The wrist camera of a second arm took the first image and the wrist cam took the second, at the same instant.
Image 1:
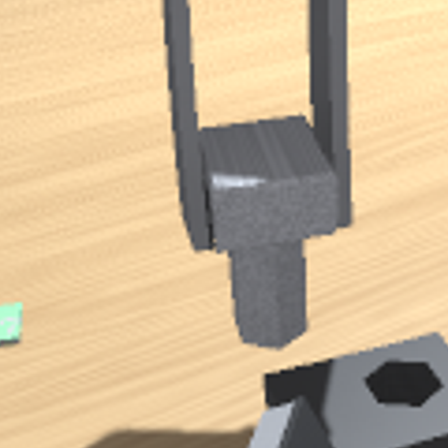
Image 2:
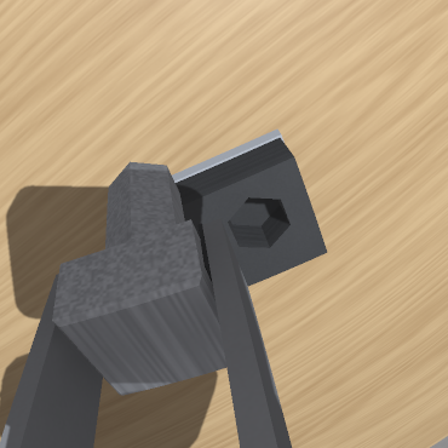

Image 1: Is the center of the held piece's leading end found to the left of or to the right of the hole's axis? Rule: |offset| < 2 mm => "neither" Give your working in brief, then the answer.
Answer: Leading end at [270, 327], hole at [403, 382]
Gap along the axis ≈ 4.7 mm
Pushed straight in, it lands at [272, 342]
Its miss has a component of 128.4 px to the left
Scale that way ≈ 4.06 px/mm
Offset = 128.4 / 4.06 = 31.6 mm
Answer: left

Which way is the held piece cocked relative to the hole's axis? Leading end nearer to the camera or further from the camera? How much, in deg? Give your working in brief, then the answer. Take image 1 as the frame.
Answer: If it were straight, the held piece would be seen about 55° from end-on
It's seen about 47° from end-on
Its rear end leans 55 - 47 = 8° nearer to the camera, so its leading end points further from the camera
Answer: further, 8°

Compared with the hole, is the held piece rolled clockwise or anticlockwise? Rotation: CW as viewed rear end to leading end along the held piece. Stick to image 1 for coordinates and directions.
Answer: clockwise

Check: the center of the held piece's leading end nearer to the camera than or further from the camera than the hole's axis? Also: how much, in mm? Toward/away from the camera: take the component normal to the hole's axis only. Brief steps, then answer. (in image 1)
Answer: Image 1: leading end at [270, 327], hole at [403, 382]
Image 2: leading end at [144, 188], hole at [259, 223]
Let g be the gap along the axis, d the offset away from image 1's camera, and s the offset to the right in image 1
s ≈ -31.6 mm
In image 1 it looks 13.6 mm out along the axis: 0.78 g + 0.62 d + 0.06 s = 13.6
In image 2 it looks -20.1 mm out along the axis: 0.55 g - 0.8 d + 0.24 s = -20.1
Solving: g = 4.8 mm, d = 18.9 mm
Answer: further, 18.9 mm

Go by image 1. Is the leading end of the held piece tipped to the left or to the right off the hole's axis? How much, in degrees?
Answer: left, 2°

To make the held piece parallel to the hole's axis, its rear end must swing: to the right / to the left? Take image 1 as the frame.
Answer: left
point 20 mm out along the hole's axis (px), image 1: [402, 314]
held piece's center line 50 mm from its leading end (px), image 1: [261, 160]
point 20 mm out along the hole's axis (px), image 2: [275, 262]
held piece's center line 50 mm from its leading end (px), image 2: [154, 337]
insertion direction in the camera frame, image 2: [-0.02, -0.33, 0.94]
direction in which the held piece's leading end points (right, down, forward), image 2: [-0.07, -0.45, 0.89]
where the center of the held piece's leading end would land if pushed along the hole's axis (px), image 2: [144, 180]
